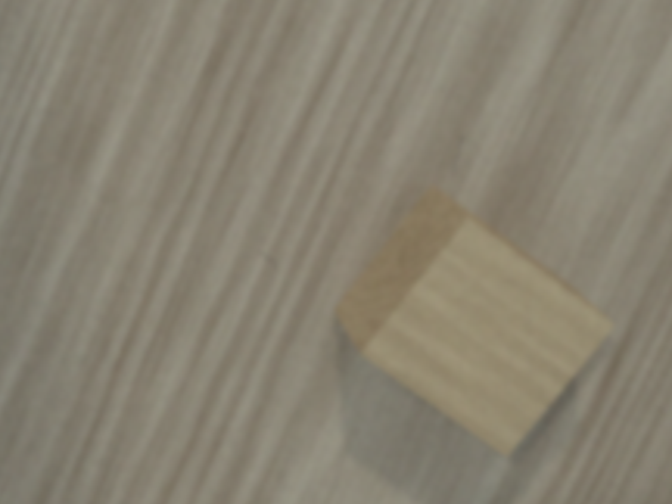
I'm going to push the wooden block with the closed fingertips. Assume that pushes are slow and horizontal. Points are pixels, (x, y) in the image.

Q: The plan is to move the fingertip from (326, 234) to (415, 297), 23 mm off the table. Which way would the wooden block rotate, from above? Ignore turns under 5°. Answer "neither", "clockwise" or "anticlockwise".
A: neither
